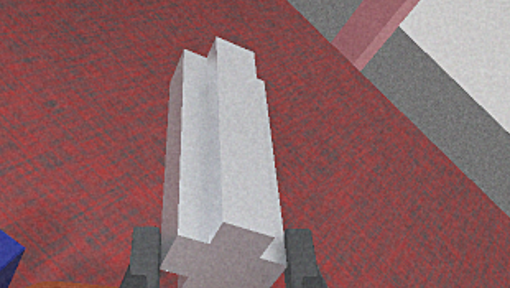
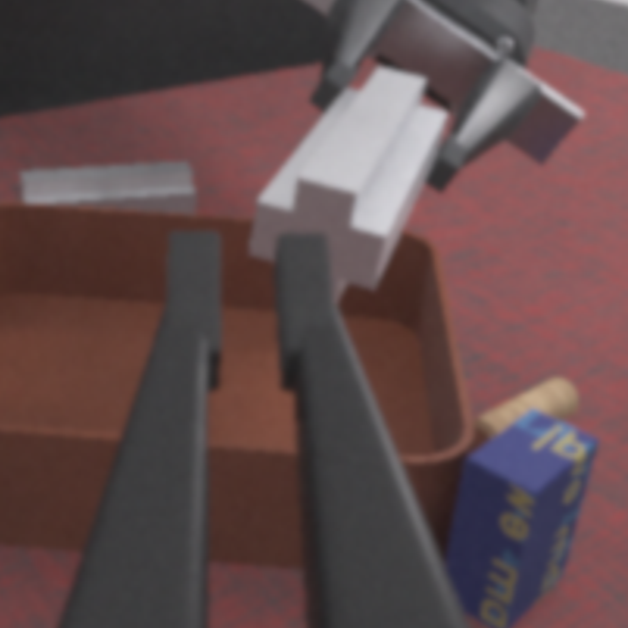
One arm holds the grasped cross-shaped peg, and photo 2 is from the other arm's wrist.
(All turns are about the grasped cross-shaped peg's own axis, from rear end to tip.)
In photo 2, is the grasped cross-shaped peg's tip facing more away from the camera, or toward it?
Toward
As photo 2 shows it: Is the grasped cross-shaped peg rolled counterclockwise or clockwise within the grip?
Counterclockwise
